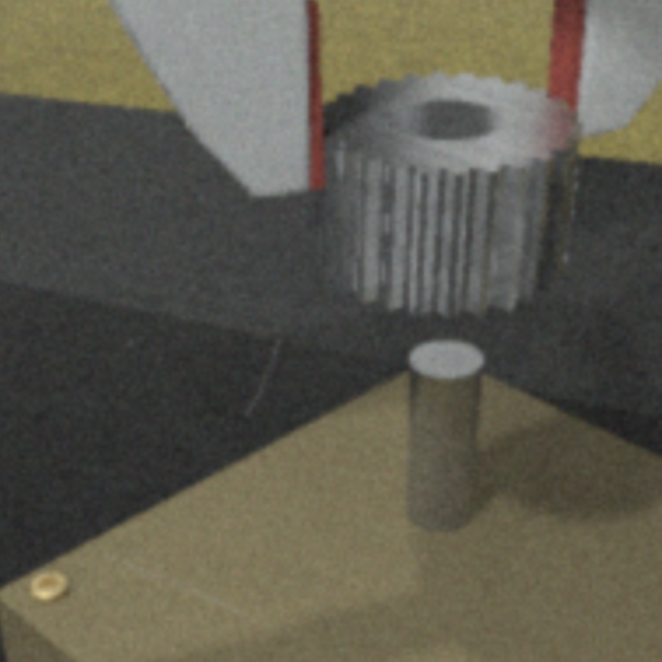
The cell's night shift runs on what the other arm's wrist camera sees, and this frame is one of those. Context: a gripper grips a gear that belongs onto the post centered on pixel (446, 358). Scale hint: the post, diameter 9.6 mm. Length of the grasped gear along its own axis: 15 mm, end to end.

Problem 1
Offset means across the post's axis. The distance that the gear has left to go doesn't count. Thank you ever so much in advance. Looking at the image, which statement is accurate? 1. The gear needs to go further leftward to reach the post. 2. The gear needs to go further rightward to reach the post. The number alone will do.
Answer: 2
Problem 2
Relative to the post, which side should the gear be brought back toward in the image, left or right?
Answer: Right
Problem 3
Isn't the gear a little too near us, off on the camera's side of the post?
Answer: Yes
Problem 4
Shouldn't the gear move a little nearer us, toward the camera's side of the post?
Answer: No
